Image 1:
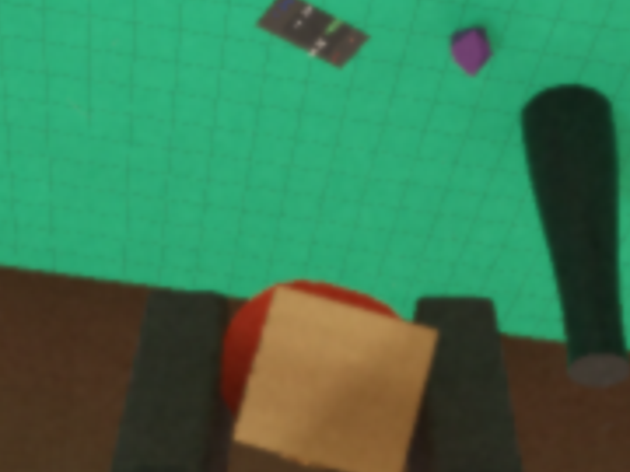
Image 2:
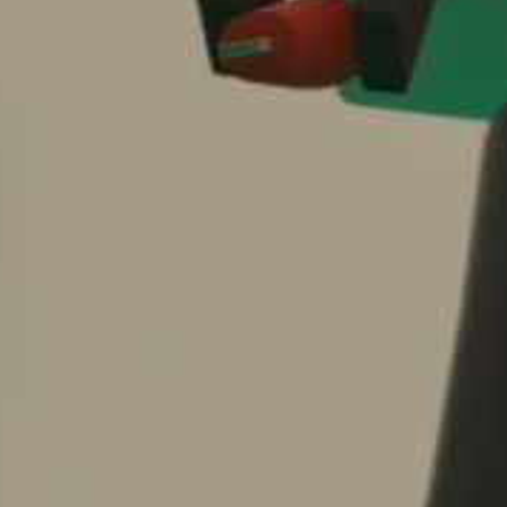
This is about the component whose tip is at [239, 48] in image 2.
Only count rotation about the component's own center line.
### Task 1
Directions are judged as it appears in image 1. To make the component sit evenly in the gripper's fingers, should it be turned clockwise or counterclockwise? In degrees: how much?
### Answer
14.5° counterclockwise

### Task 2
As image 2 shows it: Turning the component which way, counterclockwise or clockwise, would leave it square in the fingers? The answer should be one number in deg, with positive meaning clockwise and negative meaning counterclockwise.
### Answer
+14.5

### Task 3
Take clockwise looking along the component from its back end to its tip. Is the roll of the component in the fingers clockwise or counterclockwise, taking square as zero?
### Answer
Clockwise
